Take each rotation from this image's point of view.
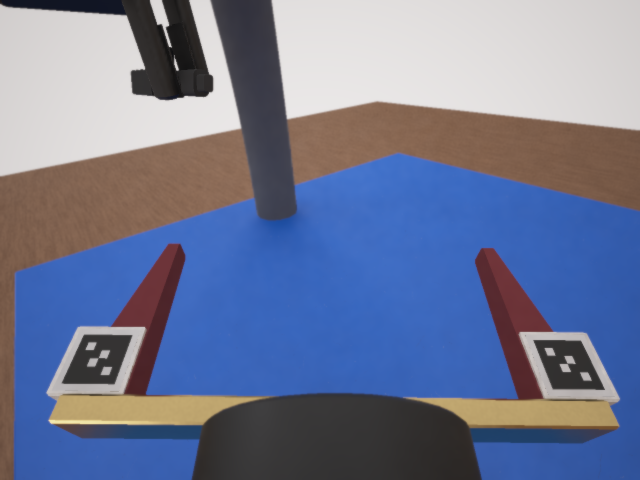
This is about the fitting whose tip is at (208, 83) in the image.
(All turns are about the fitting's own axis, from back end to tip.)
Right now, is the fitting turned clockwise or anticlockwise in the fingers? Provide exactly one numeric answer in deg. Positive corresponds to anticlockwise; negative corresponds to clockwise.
-17
